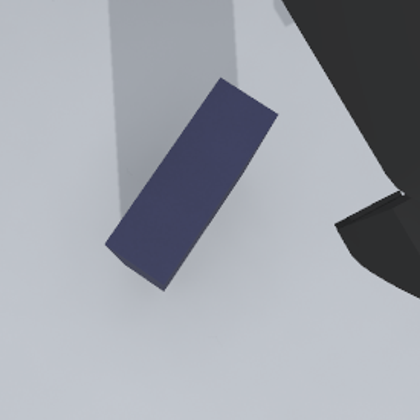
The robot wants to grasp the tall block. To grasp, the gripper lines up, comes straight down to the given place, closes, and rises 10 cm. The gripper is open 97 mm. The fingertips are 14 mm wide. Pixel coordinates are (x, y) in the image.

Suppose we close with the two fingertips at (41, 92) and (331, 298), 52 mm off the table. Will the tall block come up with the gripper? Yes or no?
Yes
